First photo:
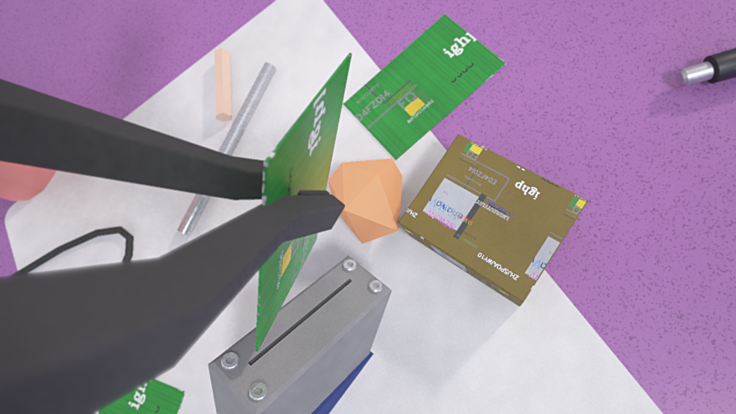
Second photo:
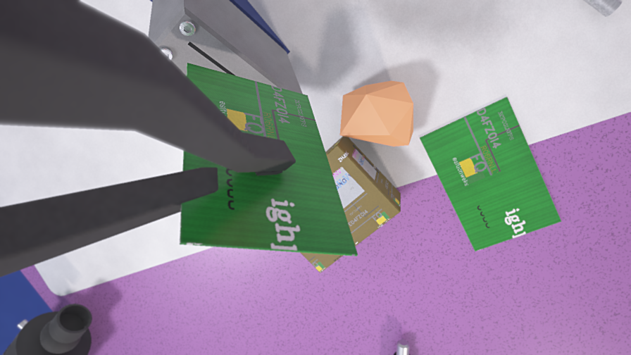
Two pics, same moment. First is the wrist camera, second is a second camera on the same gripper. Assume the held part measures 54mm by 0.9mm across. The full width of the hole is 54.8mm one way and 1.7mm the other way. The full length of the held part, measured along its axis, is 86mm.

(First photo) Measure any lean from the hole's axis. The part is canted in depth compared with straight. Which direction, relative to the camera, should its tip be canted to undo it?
Toward the camera
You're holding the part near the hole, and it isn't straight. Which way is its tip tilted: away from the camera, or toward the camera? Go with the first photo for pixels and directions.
away
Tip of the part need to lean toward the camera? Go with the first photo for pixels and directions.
Yes
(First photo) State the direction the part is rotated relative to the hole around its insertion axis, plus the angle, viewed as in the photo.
counterclockwise, 24°
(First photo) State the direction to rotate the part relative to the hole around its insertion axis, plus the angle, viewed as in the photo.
clockwise, 24°
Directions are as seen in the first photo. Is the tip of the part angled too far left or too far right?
Too far left
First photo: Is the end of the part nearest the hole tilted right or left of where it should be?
left
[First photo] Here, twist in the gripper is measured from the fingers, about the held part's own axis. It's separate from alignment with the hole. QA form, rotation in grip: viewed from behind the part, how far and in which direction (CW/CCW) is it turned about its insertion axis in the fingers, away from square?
24° CCW
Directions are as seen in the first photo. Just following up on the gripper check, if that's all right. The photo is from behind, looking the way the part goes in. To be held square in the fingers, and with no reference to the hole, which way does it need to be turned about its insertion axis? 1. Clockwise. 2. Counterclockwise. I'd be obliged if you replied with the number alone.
1
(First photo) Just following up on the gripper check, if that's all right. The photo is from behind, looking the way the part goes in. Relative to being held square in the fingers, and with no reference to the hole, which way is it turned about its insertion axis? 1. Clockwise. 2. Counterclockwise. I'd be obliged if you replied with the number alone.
2
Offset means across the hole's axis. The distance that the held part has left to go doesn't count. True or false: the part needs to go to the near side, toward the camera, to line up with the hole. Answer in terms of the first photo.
True
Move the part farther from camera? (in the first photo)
No
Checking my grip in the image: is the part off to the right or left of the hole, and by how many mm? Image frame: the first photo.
Left, 7.2 mm
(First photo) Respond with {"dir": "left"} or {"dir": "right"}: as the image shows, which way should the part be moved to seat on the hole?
{"dir": "right"}
